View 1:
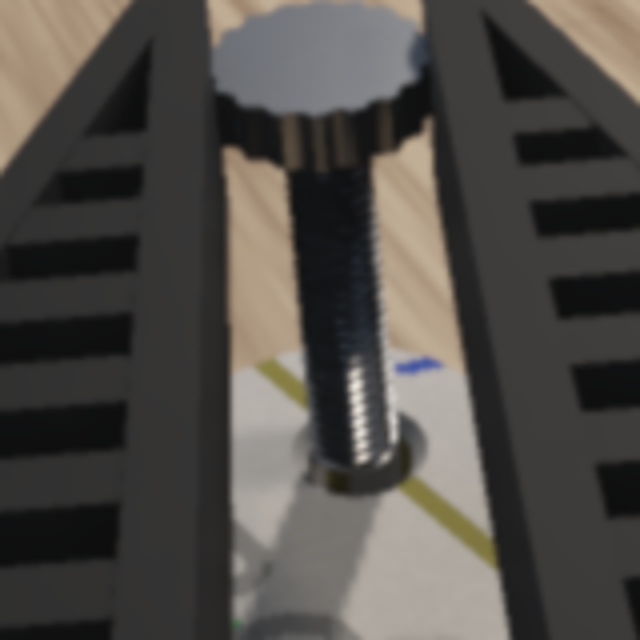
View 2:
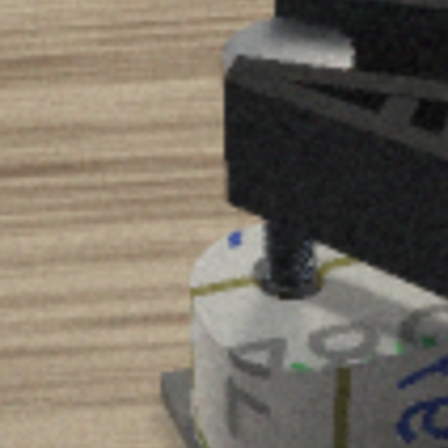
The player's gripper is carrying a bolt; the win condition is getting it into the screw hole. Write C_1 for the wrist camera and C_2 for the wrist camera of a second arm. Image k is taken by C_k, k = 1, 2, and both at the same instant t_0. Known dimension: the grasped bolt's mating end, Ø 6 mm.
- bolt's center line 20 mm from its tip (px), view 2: (288, 131)
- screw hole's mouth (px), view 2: (291, 274)
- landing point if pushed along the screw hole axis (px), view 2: (288, 276)
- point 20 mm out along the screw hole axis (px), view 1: (337, 197)
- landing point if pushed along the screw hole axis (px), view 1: (354, 447)
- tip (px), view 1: (354, 445)
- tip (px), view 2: (288, 275)
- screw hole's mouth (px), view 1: (359, 449)
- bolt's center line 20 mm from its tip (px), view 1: (331, 193)
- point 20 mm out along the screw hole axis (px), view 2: (291, 131)

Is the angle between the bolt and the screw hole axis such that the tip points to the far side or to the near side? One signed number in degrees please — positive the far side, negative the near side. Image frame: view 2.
0
